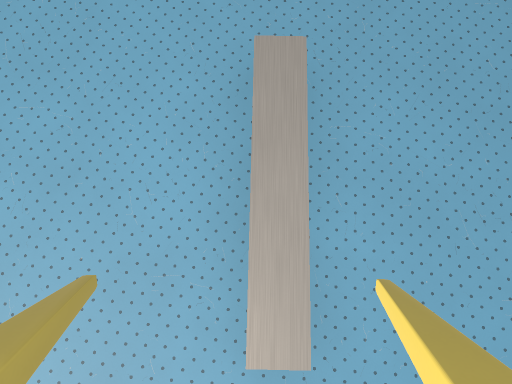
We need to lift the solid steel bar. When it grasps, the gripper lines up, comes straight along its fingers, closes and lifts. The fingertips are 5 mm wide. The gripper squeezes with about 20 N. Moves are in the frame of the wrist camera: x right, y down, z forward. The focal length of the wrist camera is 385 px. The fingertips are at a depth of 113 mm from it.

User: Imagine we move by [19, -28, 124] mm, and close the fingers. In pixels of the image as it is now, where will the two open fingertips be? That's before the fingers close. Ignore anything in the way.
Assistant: [210, 188] and [343, 190]

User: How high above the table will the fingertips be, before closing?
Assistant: 18 mm

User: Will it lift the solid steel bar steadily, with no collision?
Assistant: Yes.
